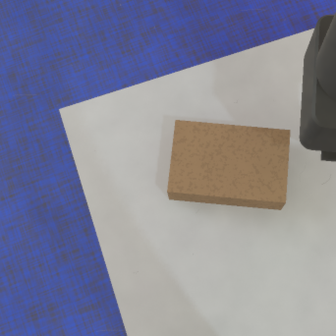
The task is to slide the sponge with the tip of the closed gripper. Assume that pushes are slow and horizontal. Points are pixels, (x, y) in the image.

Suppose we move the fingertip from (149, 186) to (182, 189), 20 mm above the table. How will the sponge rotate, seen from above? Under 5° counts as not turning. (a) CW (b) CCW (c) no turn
b
